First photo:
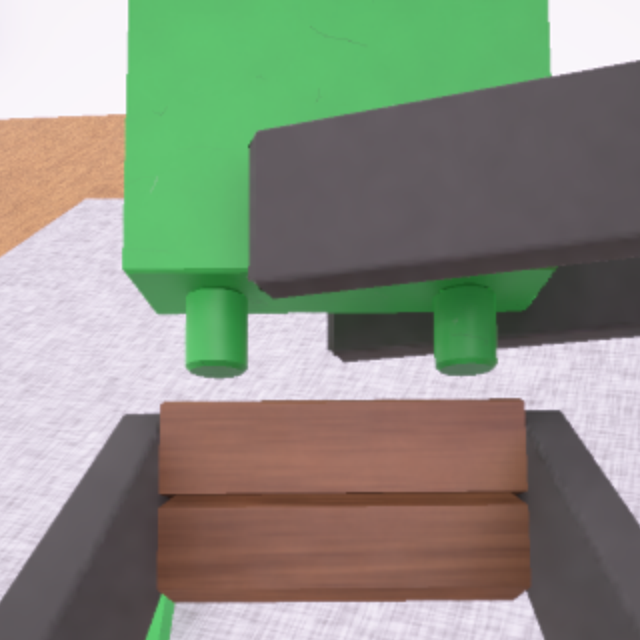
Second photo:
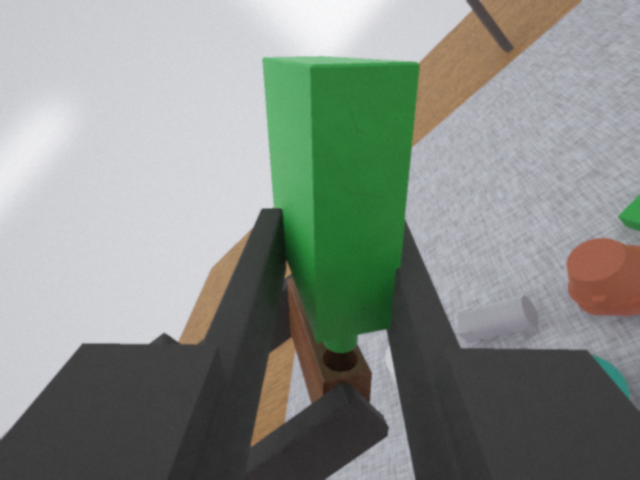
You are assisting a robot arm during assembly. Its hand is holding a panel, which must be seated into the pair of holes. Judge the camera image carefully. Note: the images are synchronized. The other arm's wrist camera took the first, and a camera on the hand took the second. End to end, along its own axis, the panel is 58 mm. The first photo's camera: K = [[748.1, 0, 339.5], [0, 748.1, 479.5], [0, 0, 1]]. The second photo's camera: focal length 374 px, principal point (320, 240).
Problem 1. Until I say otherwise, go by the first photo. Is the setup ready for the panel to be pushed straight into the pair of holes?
Yes. It's lined up and straight, so slide it straight in.

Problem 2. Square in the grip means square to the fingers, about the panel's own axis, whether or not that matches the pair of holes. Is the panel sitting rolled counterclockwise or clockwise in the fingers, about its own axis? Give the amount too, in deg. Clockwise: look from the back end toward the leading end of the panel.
counterclockwise, 16°
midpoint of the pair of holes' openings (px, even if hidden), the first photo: (342, 408)
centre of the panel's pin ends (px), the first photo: (341, 371)
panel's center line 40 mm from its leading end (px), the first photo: (338, 77)
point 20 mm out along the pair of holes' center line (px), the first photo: (341, 257)
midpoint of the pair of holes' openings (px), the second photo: (322, 316)
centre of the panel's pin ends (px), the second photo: (322, 301)
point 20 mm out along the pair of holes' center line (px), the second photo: (322, 252)
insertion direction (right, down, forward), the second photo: [0.01, 0.89, 0.46]
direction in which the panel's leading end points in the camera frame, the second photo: [0.01, 0.89, 0.46]
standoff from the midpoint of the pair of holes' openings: 4.9 mm
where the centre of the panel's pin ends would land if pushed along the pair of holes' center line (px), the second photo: (322, 316)
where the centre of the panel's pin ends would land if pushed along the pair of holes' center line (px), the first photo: (341, 408)
